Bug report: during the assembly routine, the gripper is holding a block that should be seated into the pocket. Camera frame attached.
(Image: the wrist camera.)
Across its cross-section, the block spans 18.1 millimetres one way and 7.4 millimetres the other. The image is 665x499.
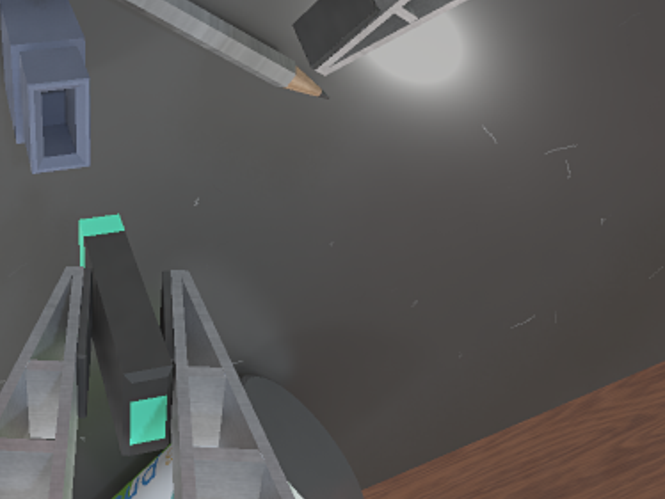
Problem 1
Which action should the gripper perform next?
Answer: It's lined up and straight, so push it straight in.
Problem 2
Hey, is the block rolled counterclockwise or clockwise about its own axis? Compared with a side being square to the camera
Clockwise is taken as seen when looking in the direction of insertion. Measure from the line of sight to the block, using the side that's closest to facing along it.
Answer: Clockwise
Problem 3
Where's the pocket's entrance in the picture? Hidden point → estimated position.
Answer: (60, 128)
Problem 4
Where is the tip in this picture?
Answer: (98, 251)
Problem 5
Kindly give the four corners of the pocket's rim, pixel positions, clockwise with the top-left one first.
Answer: (42, 96), (76, 92), (78, 158), (45, 162)
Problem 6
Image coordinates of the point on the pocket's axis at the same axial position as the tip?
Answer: (98, 251)
